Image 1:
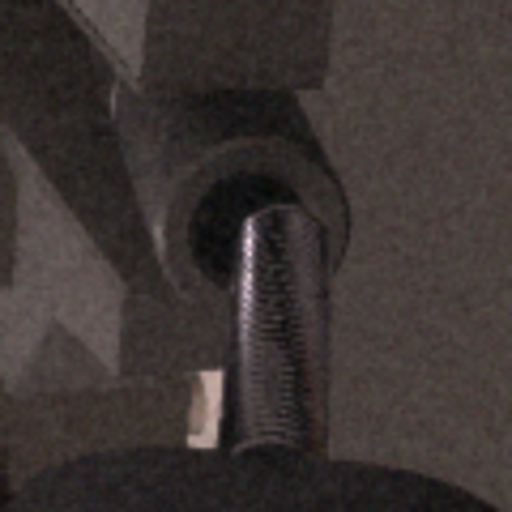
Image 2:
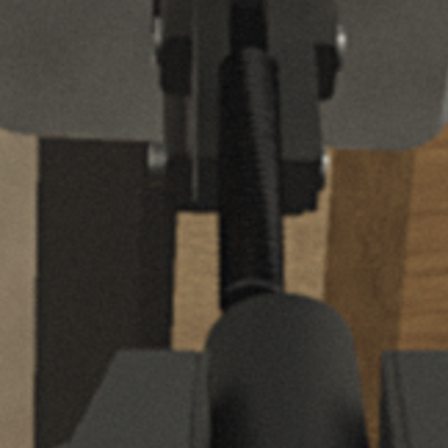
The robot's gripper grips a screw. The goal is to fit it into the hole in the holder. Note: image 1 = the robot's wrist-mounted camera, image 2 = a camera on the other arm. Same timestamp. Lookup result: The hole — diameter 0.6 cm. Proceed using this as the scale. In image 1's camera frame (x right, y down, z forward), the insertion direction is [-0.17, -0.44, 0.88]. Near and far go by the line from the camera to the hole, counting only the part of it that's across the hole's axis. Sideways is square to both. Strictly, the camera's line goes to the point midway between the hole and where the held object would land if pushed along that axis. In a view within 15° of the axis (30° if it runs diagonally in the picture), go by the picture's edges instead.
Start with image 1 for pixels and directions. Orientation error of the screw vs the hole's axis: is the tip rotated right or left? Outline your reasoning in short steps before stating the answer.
Tip at (283, 246)
20 mm back along its center line: (273, 426)
If it were straight, that would be at (359, 416)
The difference has a component of 82.9 px left
At about 22.55 px/mm, that's 82.9 / 22.55 = 3.7 mm
Its rear end leans asin(3.7 / 20) = 11° that way, so its tip points right
Answer: right

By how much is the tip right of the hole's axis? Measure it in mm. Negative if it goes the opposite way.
1.1

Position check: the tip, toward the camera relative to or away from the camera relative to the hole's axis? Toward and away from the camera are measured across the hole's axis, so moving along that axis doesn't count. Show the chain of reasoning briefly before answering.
Image 1: tip at (283, 246), hole at (254, 232)
Image 2: tip at (252, 306), hole at (278, 350)
Let g be the gap along the axis, d the offset away from image 1's camera, and s the offset to the right in image 1
s ≈ 1.1 mm
In image 1 it looks 1.2 mm out along the axis: 0.4 g + 0.92 d - 0.01 s = 1.2
In image 2 it looks 3.3 mm out along the axis: 0.62 g - 0.41 d - 0.67 s = 3.3
Solving: g = 5.7 mm, d = -1.2 mm
Answer: toward
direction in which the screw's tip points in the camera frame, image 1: [0.02, -0.47, 0.88]
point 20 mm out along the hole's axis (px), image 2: (263, 190)
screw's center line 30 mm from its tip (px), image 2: (247, 34)
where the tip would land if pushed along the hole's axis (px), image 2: (256, 356)
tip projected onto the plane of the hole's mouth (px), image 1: (265, 205)

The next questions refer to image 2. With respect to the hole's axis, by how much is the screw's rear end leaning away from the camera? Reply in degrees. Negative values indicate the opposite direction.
-11

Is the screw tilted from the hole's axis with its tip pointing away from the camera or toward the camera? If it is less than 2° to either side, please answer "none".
away
